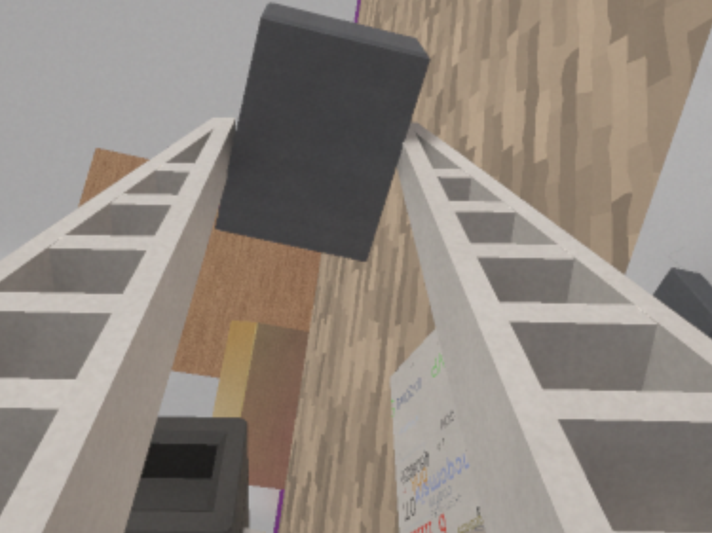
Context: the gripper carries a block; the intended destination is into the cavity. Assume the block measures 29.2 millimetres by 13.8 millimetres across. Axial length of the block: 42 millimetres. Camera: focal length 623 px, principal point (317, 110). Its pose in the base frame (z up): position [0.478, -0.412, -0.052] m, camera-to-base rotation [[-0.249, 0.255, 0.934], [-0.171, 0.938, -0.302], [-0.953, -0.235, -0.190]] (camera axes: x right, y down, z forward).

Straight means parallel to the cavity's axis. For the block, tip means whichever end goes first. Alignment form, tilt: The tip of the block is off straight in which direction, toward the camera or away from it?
The tip is off straight by 3° away from the camera.

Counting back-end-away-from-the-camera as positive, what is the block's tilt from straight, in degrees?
-3 degrees

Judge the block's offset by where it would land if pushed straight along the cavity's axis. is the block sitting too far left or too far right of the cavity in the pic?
too far right

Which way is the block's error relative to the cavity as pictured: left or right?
Right

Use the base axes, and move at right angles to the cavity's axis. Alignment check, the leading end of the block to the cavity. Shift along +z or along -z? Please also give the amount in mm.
+z, 32.2 mm

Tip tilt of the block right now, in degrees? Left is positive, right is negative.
+12°

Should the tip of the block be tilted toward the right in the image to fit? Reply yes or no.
yes

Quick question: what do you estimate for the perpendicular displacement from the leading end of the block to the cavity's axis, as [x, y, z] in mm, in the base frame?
[5.5, 6.9, 32.2]

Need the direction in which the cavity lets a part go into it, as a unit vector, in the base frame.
[0.55, 0.79, -0.26]

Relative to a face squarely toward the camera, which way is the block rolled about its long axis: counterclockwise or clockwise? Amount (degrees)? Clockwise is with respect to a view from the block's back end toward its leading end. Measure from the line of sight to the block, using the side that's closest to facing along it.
Counterclockwise, 5°

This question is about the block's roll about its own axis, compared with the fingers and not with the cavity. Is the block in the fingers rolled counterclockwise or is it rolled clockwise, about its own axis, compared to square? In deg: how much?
0°

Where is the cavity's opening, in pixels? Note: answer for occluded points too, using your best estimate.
(139, 467)

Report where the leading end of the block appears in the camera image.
(292, 229)

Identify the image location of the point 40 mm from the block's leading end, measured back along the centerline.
(343, 35)

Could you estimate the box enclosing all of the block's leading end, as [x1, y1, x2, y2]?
[217, 199, 362, 261]

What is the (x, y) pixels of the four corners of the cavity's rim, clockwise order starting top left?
(81, 435), (217, 437), (205, 503), (52, 500)

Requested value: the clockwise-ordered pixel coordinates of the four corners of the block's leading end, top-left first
(227, 199), (358, 228), (362, 261), (217, 230)

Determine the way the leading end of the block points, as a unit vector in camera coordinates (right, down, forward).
[-0.24, 0.92, 0.32]

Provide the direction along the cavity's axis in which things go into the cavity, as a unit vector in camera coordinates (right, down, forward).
[-0.02, 0.95, 0.32]

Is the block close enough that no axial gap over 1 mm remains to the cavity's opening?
No

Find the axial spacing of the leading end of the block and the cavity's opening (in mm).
59.0 mm

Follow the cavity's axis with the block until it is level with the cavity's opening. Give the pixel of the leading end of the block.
(289, 458)

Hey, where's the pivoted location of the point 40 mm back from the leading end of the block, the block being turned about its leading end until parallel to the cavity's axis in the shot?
(294, 29)

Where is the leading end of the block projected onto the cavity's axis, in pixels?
(118, 233)
